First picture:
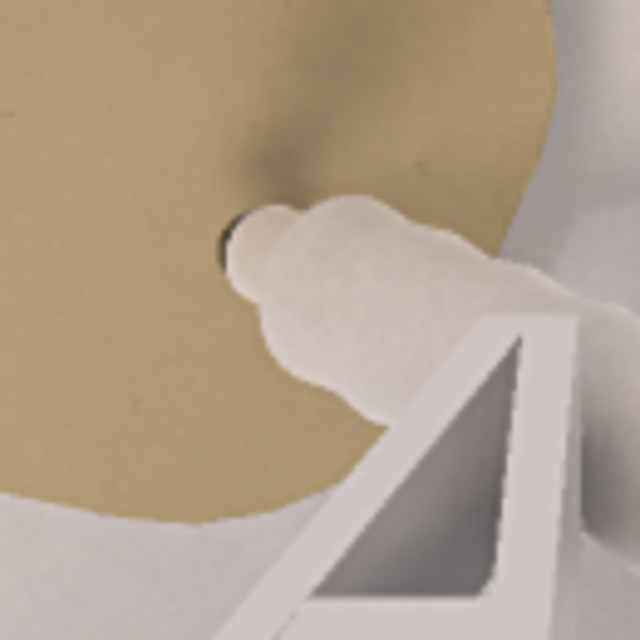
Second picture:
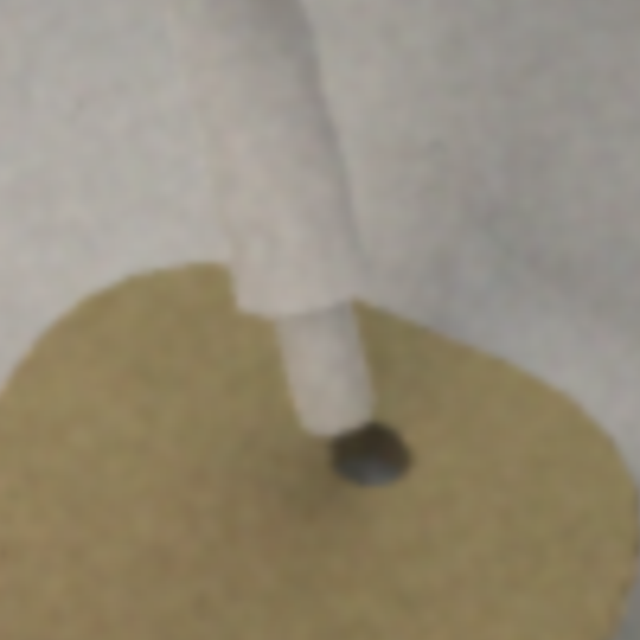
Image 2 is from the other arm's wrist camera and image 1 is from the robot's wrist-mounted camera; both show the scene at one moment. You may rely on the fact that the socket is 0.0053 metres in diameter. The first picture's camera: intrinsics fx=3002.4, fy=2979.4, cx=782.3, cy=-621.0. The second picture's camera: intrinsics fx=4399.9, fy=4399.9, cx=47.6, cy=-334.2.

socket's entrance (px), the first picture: (268, 251)
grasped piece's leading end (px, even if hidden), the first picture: (264, 250)
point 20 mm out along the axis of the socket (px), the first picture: (270, 502)
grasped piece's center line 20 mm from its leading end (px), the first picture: (439, 339)
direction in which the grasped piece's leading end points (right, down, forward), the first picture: [-0.55, 0.04, 0.83]
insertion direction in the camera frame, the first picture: [-0.16, -0.32, 0.93]
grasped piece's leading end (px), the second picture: (339, 420)
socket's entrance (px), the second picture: (369, 453)
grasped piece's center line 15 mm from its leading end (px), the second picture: (284, 204)
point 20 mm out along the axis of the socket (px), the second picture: (391, 239)
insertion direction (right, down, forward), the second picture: [-0.02, 0.77, 0.64]
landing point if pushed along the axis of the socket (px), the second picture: (336, 451)
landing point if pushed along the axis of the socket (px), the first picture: (263, 217)
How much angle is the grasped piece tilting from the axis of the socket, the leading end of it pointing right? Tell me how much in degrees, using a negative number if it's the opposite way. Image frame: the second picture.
18
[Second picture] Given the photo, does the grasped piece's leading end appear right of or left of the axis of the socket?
left
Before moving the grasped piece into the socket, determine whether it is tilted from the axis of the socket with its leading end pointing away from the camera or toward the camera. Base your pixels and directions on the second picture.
toward
